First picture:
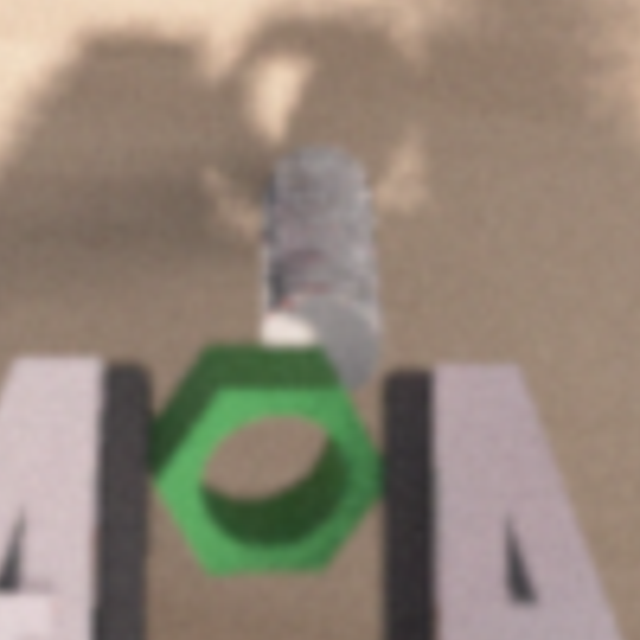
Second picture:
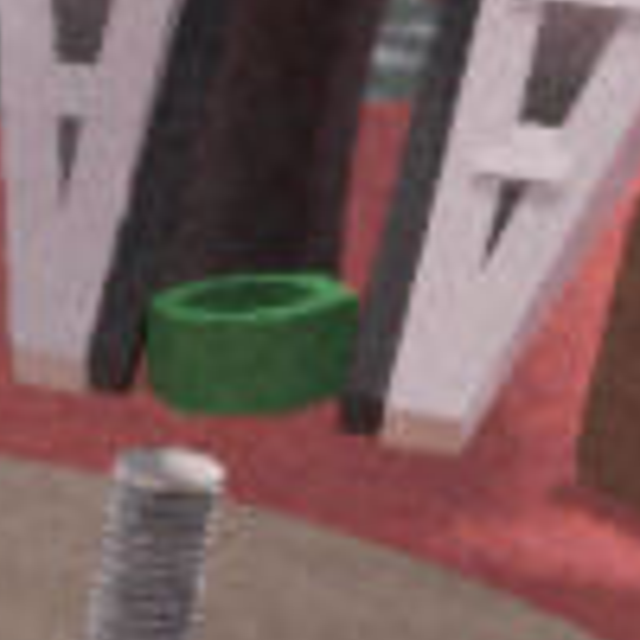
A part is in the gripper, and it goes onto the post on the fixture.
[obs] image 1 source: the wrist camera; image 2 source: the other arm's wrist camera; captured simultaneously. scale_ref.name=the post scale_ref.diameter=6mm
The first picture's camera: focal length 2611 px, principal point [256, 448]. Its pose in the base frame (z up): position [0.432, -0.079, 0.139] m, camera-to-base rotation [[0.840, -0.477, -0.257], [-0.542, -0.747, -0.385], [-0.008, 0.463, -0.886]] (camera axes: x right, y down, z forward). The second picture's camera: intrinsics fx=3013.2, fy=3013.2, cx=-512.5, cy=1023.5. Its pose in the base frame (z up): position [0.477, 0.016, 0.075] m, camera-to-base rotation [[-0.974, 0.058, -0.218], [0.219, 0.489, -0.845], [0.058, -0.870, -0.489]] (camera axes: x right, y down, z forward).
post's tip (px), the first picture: [322, 348]
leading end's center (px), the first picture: [254, 431]
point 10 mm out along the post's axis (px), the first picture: [325, 444]
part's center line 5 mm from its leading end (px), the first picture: [274, 482]
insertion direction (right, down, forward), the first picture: [0.01, -0.46, 0.89]
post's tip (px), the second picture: [169, 465]
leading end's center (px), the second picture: [250, 393]
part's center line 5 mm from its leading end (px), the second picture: [249, 298]
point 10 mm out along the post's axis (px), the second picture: [202, 278]
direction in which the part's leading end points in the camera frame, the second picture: [0.12, 0.90, 0.42]
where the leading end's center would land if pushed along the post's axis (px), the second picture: [237, 461]
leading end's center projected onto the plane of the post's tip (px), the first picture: [255, 396]
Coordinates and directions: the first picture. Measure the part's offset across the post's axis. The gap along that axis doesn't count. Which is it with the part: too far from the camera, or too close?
Too far from the camera, 2.6 mm.
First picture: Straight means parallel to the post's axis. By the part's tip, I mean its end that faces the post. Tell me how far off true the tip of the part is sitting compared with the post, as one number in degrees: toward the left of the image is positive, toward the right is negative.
11°
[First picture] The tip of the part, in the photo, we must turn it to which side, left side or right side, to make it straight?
right
